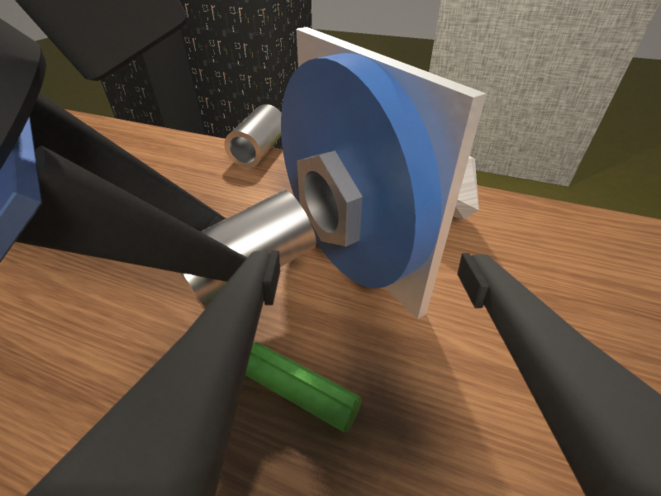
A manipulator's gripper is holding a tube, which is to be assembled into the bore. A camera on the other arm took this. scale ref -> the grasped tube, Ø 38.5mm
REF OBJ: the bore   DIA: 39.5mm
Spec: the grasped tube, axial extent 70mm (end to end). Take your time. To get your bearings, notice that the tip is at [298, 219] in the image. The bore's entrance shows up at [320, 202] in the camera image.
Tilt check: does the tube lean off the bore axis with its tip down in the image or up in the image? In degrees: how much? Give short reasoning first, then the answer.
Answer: Tip at [298, 219]
50 mm back along its center line: [221, 261]
If it were straight, that would be at [217, 250]
The difference has a component of 11.4 px down in the image
At about 1.85 px/mm, that's 11.4 / 1.85 = 6.2 mm
Its back end leans asin(6.2 / 50) = 7° that way, so its tip points up in the image
Answer: 7° up
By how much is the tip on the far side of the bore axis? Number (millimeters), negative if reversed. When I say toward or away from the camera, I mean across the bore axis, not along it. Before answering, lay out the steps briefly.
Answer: Tip at [298, 219], bore at [320, 202]
Gap along the axis ≈ 18.0 mm
Pushed straight in, it lands at [323, 209]
Its miss has a component of 1.0 px towards the camera
Scale that way ≈ 0.71 px/mm
Offset = 1.0 / 0.71 = 1.4 mm
Answer: -1.4
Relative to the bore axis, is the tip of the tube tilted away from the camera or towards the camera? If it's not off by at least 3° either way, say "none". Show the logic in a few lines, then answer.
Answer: If it were straight, the tube would be seen about 69° from end-on
It's seen about 75° from end-on
Its back end leans 75 - 69 = 6° away from the camera, so its tip points towards the camera
Answer: Towards
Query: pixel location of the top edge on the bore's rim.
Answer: [308, 171]
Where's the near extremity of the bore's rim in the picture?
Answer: [334, 196]
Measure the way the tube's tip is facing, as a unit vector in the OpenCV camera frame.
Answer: [0.82, -0.48, 0.30]
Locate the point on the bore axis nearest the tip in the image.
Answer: [294, 212]
